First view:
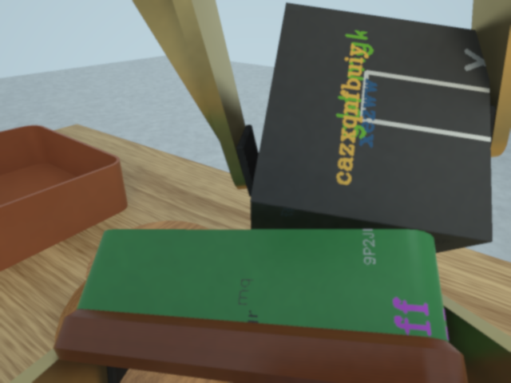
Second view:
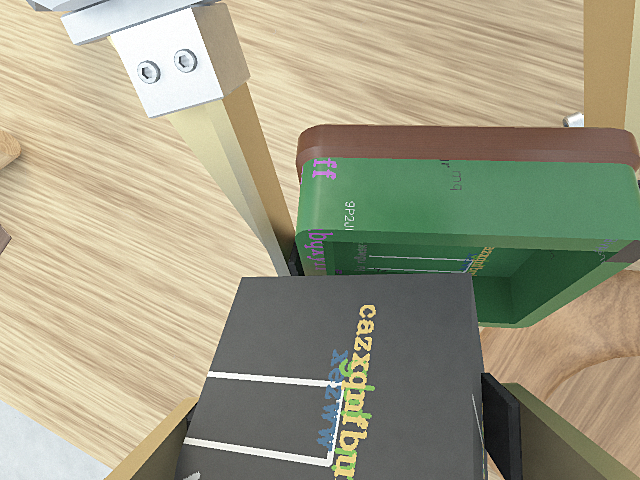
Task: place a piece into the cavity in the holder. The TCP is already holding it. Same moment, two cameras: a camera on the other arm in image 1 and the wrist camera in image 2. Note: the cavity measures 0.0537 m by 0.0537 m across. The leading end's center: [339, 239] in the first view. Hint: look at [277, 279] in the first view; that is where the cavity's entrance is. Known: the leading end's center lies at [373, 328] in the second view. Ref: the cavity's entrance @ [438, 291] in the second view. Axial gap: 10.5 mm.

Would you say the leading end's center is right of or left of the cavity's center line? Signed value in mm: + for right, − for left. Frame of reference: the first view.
15
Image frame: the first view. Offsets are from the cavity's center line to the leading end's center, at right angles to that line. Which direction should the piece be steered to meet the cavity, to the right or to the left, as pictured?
It should be steered to the left.
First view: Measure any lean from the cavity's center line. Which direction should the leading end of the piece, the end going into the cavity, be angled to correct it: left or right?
right
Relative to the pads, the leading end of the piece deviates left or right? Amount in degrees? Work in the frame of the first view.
Left, 12.4°
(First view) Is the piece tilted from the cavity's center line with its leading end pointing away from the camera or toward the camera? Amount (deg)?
Away, 12.4°
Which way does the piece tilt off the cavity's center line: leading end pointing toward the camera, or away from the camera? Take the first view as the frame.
Away
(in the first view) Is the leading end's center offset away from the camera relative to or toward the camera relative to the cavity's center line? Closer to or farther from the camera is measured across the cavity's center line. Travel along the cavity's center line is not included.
Toward
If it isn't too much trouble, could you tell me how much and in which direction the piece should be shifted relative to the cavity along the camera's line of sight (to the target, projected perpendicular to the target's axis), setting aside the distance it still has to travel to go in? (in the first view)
4 mm away from the camera
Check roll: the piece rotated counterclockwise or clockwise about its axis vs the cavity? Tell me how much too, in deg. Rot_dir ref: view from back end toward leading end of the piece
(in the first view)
Counterclockwise, 17.5°
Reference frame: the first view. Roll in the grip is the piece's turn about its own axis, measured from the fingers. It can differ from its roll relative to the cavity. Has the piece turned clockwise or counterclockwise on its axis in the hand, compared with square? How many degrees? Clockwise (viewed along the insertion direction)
Counterclockwise, 15.4°
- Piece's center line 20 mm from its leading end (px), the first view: [347, 166]
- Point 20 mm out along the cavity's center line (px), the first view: [283, 210]
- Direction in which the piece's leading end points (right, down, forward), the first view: [-0.17, 0.95, -0.27]
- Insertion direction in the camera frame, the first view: [-0.11, 0.87, -0.48]
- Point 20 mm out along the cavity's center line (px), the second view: [442, 377]
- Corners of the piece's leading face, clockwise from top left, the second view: [241, 276], [471, 272], [485, 373], [315, 362]
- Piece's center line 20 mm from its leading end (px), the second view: [361, 418]
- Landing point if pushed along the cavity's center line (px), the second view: [374, 285]
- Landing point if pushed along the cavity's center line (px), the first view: [340, 280]
